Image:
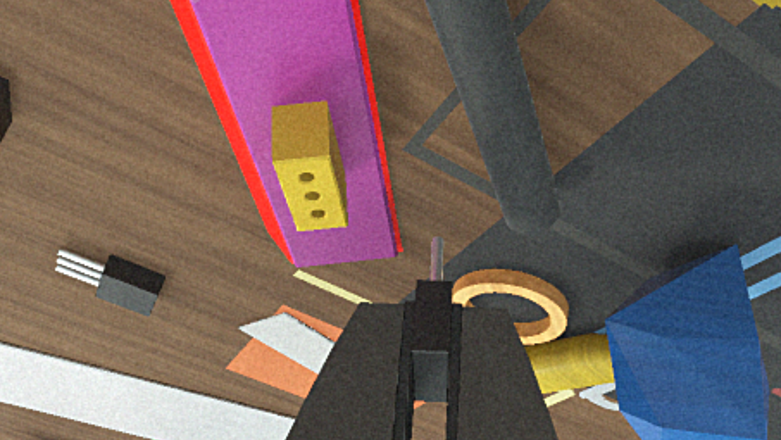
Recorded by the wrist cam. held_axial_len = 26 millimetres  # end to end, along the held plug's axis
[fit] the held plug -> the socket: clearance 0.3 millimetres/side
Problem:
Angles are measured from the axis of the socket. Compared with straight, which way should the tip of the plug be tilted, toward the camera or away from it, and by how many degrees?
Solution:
Toward the camera, 5.5°

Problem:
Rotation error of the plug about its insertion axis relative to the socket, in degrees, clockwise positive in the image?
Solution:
+3.5

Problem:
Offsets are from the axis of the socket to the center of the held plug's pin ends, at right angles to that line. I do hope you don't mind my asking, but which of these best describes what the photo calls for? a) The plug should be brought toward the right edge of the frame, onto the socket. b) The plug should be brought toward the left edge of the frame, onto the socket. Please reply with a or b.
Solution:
b

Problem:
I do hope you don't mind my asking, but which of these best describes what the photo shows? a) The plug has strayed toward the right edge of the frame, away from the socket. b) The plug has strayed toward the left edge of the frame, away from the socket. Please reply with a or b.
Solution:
a

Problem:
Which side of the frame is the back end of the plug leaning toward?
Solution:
Left

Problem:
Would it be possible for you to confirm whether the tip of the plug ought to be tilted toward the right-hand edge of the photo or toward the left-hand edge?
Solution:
It ought to be tilted toward the left-hand edge.

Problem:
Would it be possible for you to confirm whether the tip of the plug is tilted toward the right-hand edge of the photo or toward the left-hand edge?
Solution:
It is tilted toward the right-hand edge.

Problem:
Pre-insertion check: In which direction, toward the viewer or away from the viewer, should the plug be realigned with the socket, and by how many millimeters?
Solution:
Toward the viewer, 10.3 mm
